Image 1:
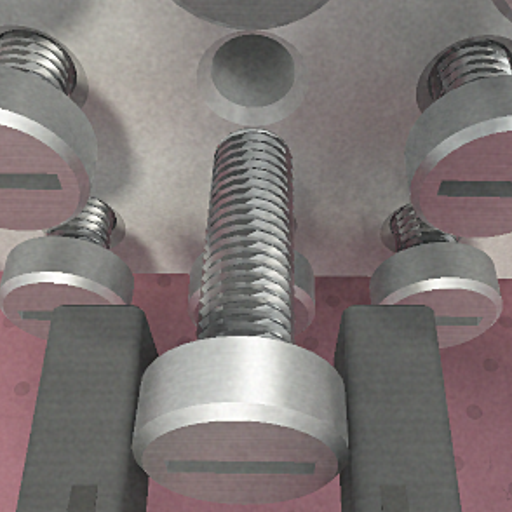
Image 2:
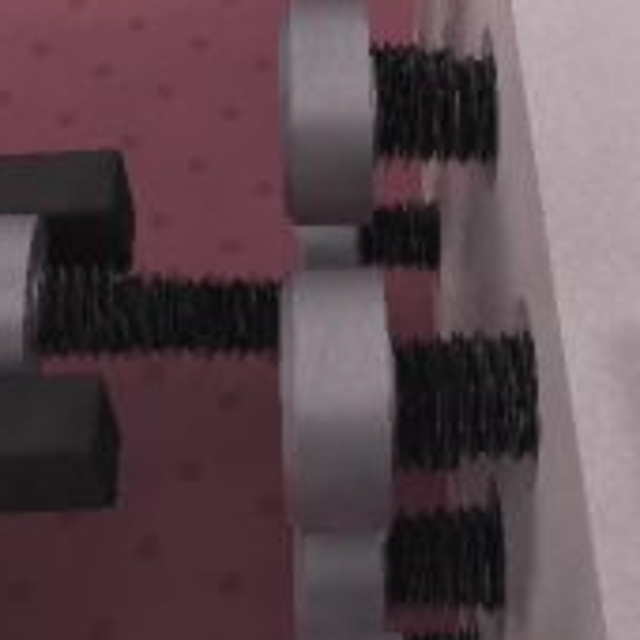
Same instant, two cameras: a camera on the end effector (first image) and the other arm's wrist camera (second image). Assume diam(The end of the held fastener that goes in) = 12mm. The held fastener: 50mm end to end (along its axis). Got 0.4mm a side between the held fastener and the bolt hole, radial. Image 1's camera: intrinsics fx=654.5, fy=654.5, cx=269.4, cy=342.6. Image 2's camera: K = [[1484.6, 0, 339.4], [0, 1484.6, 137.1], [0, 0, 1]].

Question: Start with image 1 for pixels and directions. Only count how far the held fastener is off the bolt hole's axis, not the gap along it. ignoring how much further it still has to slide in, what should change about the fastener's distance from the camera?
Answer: make it closer

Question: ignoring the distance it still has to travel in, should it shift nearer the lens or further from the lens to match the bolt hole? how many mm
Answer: nearer the lens, 5.1 mm

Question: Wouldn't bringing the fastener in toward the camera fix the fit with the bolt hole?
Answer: Yes

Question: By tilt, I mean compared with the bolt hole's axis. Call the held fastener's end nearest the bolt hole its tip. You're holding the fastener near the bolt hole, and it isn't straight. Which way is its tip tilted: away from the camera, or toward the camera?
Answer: away

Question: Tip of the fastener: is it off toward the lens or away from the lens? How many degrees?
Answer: Away from the lens, 5°

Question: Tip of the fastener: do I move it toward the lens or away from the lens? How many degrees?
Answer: Toward the lens, 5°
